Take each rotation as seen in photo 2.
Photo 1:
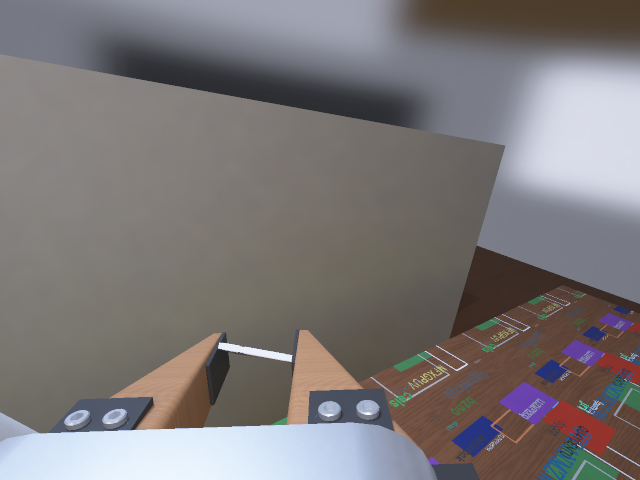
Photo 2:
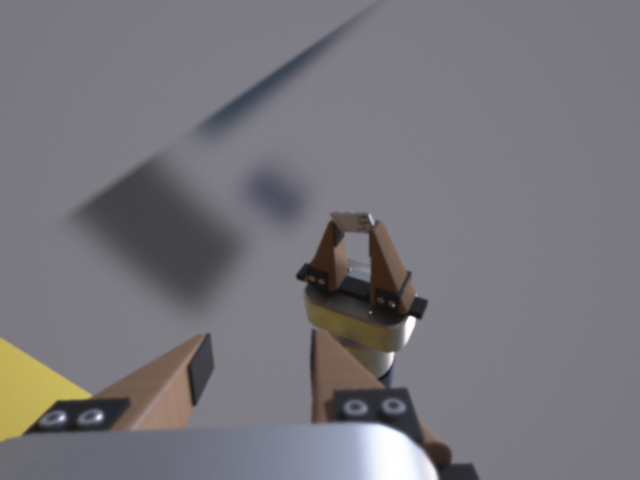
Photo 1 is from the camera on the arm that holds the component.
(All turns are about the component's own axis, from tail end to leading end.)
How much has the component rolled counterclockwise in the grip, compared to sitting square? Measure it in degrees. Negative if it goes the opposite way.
12
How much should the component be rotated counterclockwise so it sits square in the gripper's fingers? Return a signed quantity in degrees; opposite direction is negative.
-12
